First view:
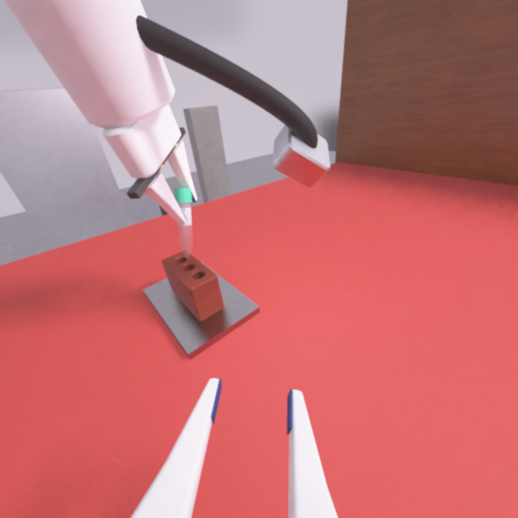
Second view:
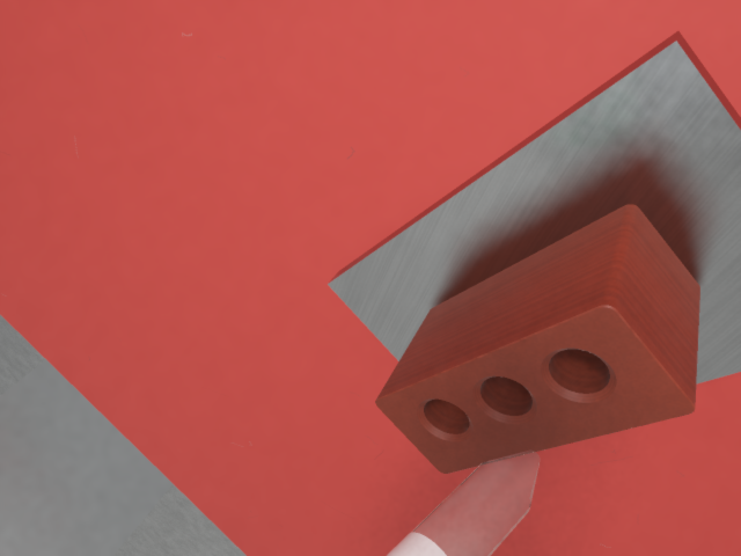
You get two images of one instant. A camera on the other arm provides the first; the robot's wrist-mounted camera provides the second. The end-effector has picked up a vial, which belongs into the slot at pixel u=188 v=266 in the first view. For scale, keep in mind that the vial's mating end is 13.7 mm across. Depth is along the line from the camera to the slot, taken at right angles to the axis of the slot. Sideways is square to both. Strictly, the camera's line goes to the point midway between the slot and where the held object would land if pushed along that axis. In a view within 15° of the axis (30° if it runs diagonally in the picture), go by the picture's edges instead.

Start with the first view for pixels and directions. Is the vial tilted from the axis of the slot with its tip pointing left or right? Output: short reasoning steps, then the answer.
Tip at [187, 257]
50 mm back along its center line: [184, 212]
If it were straight, that would be at [174, 215]
The difference has a component of 10.5 px right
At about 1.0 px/mm, that's 10.5 / 1.0 = 10.5 mm
Its back end leans asin(10.5 / 50) = 12° that way, so its tip points left
Final answer: Left
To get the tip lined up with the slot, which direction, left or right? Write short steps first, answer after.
Tip at [187, 257], slot at [188, 266]
Gap along the axis ≈ 20.1 mm
Pushed straight in, it lands at [191, 272]
Its miss has a component of 1.0 px right
Scale that way ≈ 0.88 px/mm
Offset = 1.0 / 0.88 = 1.1 mm
Final answer: Left
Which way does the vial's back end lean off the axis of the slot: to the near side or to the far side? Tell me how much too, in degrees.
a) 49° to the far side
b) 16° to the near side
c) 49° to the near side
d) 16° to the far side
d
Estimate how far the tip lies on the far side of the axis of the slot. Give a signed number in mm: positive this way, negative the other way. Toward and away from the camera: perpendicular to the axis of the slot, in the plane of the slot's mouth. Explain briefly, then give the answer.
The first view: tip at [187, 257], slot at [188, 266]
The second view: tip at [533, 456], slot at [504, 400]
Let g be the gap along the axis, d the offset away from the first view's camera, and s the offset to the right in the first view
s ≈ 1.1 mm
In the first view it looks 10.1 mm out along the axis: 0.85 g + 0.52 d = 10.1
In the second view it looks 10.5 mm across the axis (right is positive): -0.82 d - 0.57 s = 10.5
Solving: g = 20.2 mm, d = -13.6 mm
Final answer: -13.6
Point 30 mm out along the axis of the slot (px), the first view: [182, 245]
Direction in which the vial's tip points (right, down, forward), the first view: [-0.01, 0.97, 0.24]
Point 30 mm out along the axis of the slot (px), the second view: [470, 491]
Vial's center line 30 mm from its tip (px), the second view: [452, 541]
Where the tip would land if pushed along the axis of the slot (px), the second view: [551, 395]
